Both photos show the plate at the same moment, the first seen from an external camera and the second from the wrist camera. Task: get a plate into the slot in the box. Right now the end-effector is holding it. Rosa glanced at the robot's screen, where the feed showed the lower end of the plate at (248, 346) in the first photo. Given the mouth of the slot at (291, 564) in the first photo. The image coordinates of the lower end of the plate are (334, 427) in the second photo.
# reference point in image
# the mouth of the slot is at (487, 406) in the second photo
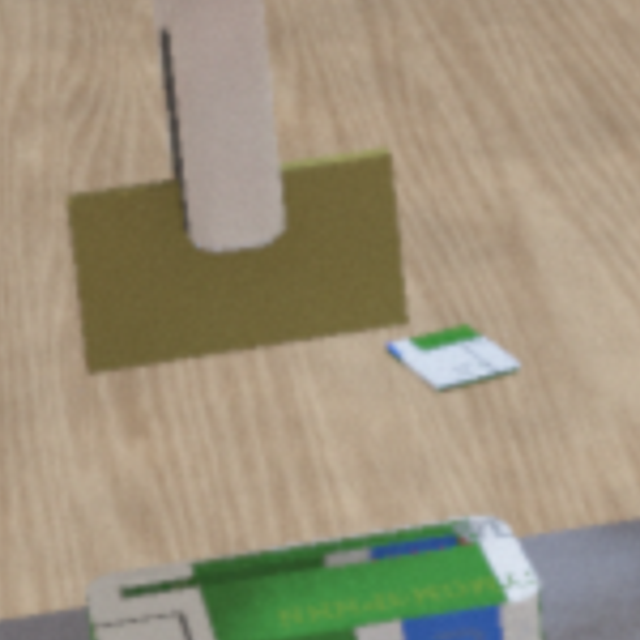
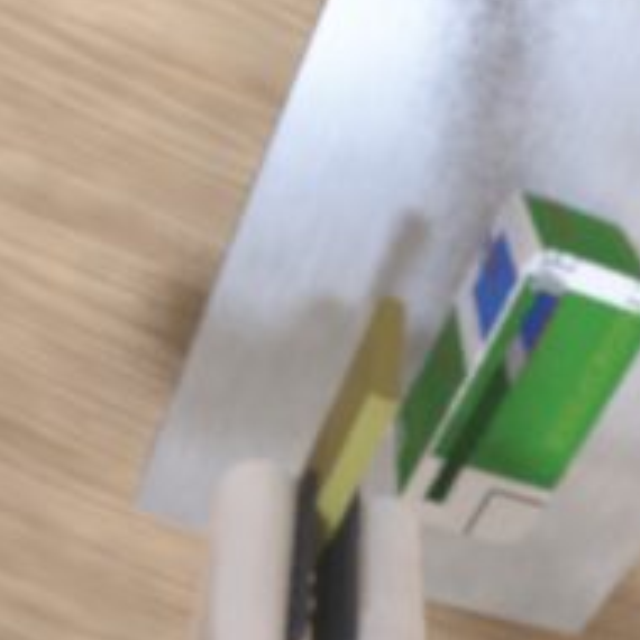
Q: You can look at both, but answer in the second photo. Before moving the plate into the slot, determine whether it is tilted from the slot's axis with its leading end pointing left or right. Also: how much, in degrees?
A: Right, 4°
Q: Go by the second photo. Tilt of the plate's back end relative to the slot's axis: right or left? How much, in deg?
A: Left, 4°
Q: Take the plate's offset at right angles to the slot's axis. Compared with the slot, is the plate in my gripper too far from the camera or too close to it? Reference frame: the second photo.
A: It's too close to the camera.
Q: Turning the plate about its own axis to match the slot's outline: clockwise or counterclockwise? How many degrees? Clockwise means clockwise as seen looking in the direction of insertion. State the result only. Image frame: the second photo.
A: Clockwise, 1°
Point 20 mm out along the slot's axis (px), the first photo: (282, 466)
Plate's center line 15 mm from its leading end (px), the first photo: (240, 273)
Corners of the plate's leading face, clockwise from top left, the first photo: (85, 367), (404, 317), (409, 325), (88, 375)
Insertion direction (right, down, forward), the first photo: [0.09, 0.97, 0.22]
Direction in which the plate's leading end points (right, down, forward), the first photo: [0.11, 0.98, 0.15]
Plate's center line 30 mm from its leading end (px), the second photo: (317, 520)
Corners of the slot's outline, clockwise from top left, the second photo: (539, 290), (560, 298), (441, 507), (421, 501)
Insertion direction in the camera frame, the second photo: [0.00, -0.32, 0.95]
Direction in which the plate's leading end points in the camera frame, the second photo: [0.06, -0.29, 0.95]
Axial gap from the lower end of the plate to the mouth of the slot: 28.4 mm
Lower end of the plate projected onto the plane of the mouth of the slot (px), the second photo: (337, 354)
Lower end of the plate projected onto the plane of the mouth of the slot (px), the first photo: (261, 478)
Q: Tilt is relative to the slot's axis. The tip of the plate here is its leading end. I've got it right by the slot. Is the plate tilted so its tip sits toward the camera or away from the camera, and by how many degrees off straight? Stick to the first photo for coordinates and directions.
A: Tip toward the camera, 4°
